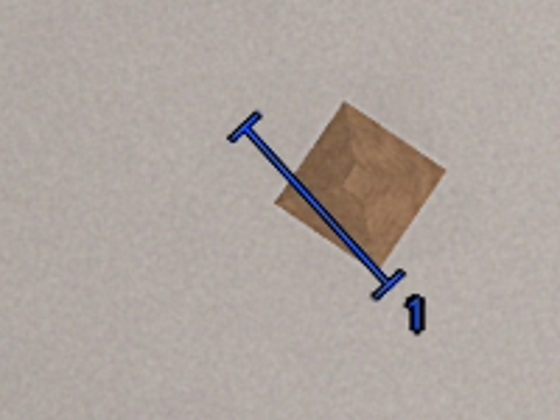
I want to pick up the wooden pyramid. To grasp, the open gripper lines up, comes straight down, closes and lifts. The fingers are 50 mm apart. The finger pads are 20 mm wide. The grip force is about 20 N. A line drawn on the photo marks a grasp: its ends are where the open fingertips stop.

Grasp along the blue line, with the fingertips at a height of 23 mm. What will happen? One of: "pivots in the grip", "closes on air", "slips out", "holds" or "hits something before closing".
closes on air
